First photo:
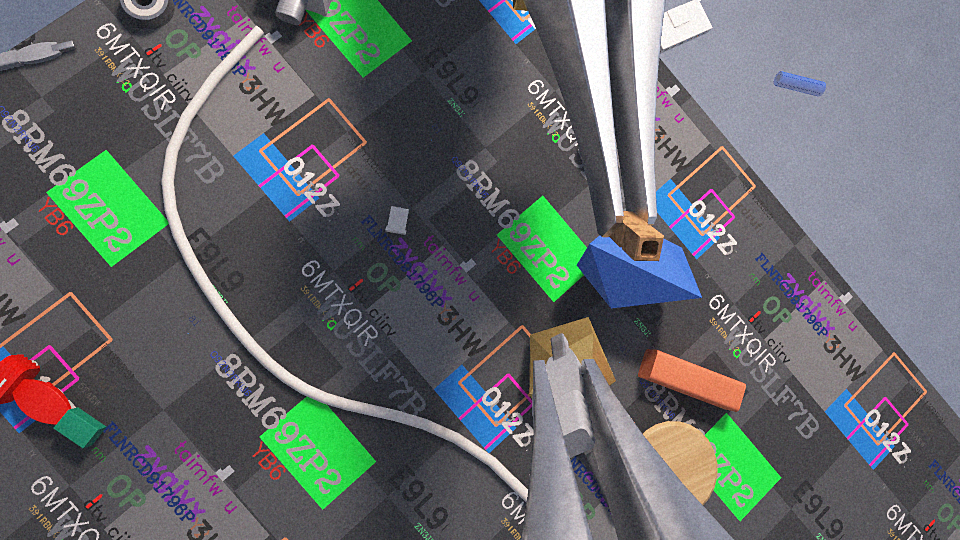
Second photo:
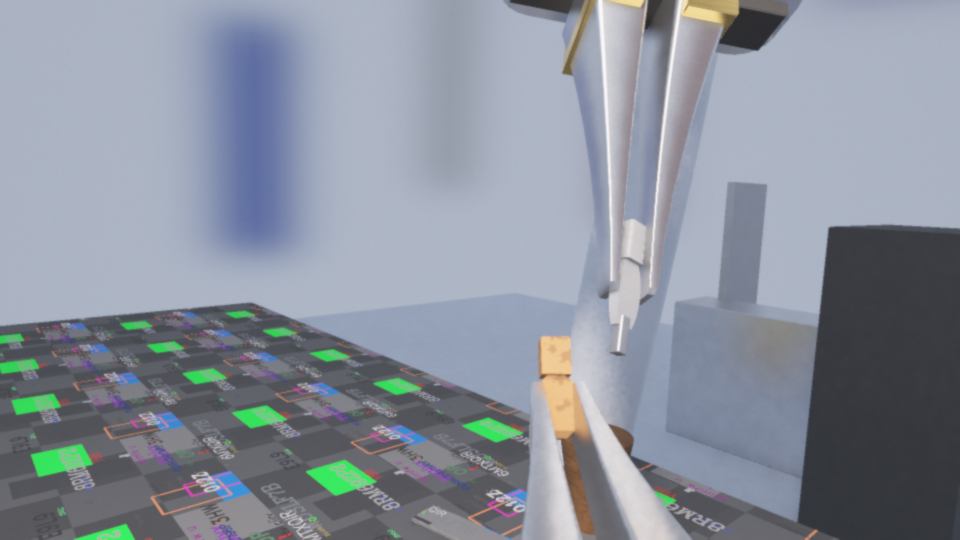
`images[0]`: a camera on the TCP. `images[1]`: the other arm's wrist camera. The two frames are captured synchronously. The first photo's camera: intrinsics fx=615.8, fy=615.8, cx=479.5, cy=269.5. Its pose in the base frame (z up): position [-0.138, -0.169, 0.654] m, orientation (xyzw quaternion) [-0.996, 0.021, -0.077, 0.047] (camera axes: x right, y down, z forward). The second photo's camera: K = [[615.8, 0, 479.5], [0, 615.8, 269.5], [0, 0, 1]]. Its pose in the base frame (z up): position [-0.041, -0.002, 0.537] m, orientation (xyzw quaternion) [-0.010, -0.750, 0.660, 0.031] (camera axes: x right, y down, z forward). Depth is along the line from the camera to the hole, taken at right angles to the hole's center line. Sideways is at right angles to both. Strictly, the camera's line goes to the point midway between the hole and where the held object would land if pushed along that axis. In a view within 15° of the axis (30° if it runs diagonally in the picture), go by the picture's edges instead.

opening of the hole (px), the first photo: [649, 249]
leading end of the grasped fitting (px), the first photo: [559, 340]
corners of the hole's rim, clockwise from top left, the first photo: [643, 241], [659, 241], [655, 256], [640, 256]
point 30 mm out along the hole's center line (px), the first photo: [705, 296]
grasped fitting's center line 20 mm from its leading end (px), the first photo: [565, 382]
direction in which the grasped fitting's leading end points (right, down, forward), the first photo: [0.04, -0.40, 0.92]
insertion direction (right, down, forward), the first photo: [-0.16, -0.38, 0.91]
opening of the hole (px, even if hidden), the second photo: [553, 339]
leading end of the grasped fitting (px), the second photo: [617, 353]
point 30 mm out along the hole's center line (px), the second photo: [549, 229]
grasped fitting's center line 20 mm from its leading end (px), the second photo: [625, 290]
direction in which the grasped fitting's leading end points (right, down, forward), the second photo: [-0.20, 0.91, -0.37]
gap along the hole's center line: 2.5 mm
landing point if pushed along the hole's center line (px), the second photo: [618, 362]
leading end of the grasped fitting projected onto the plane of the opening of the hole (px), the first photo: [556, 336]

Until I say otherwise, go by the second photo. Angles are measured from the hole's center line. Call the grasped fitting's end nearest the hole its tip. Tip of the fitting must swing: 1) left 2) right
2

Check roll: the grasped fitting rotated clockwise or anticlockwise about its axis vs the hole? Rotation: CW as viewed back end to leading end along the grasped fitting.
anticlockwise

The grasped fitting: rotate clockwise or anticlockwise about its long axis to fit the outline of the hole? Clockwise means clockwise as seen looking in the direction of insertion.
clockwise

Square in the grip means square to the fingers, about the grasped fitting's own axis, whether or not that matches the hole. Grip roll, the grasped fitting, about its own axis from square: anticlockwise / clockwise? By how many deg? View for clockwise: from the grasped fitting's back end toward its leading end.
30° anticlockwise

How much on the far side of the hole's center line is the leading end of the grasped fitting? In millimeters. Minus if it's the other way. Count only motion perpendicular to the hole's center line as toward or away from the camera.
29.5

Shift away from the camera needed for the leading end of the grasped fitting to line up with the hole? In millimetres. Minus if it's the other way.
-29.5

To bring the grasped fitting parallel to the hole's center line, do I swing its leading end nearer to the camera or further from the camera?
further

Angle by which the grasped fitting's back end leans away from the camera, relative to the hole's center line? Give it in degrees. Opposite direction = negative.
4

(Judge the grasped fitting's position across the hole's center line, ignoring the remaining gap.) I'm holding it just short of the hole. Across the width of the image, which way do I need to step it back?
To the left.

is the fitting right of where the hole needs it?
yes

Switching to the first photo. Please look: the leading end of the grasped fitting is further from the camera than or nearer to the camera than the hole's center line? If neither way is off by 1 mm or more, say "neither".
further

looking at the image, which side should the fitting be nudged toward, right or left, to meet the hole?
right
